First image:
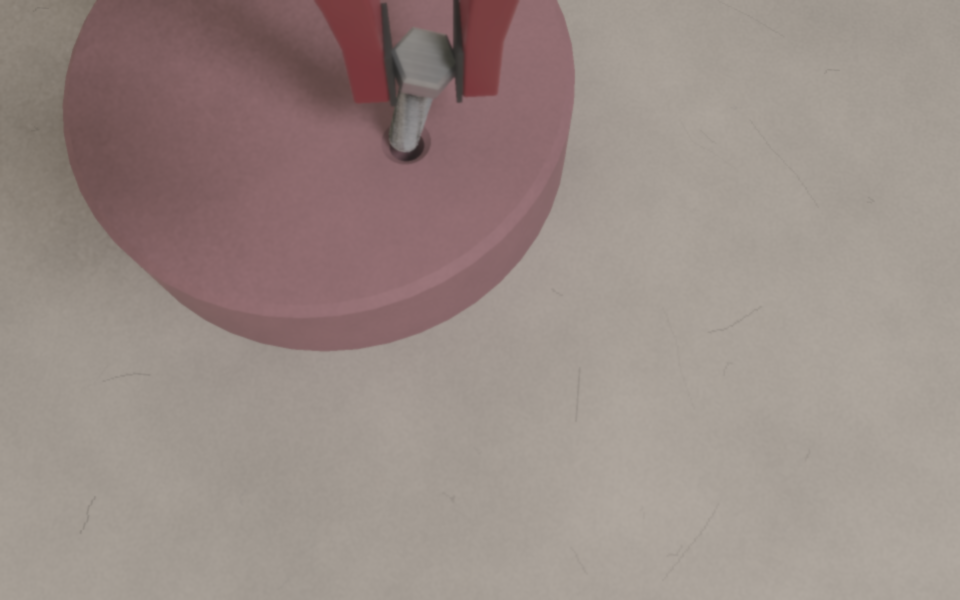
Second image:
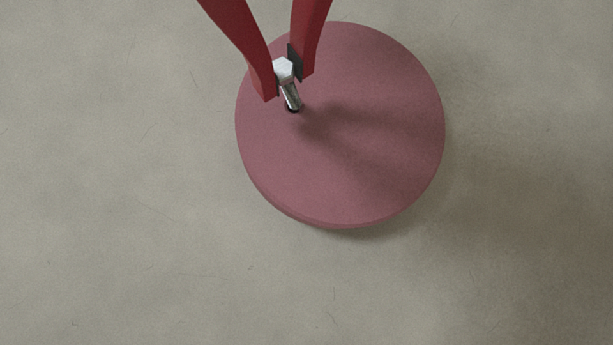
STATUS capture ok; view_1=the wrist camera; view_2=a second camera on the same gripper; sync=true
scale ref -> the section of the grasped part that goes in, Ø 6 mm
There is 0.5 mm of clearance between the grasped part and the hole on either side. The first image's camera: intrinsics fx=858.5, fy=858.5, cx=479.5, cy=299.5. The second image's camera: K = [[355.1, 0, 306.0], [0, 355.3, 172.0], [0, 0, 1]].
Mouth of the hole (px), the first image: (406, 142)
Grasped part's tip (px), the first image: (403, 137)
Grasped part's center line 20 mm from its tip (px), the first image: (415, 95)
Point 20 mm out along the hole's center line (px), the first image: (394, 84)
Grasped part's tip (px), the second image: (295, 104)
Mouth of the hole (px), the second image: (294, 105)
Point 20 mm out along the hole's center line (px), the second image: (298, 88)
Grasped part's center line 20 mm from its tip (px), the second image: (287, 85)
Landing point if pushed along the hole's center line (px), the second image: (294, 105)
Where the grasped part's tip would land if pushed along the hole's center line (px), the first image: (404, 142)
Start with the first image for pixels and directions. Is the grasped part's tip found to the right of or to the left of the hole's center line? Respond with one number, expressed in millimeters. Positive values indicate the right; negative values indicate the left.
0
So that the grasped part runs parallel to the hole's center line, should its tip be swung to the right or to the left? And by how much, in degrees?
9.5 degrees right
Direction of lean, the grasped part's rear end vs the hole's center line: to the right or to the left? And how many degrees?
9.5 degrees right
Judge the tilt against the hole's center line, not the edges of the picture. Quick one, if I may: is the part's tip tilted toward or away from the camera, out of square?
Away
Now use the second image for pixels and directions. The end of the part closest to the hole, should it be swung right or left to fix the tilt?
It should be swung left.
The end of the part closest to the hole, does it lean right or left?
It leans right.
